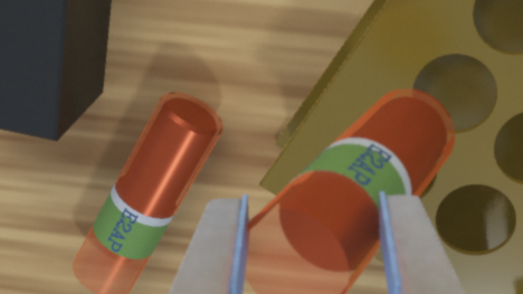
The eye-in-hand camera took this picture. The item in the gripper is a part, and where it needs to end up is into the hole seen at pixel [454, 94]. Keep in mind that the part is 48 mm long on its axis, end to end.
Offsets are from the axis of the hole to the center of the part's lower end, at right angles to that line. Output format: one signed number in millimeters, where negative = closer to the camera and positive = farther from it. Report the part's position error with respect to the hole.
-2

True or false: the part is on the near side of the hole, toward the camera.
True

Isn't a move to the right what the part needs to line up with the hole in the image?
Yes

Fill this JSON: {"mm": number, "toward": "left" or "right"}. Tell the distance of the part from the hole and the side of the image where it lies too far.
{"mm": 7, "toward": "left"}

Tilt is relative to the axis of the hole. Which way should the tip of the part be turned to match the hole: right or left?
Left
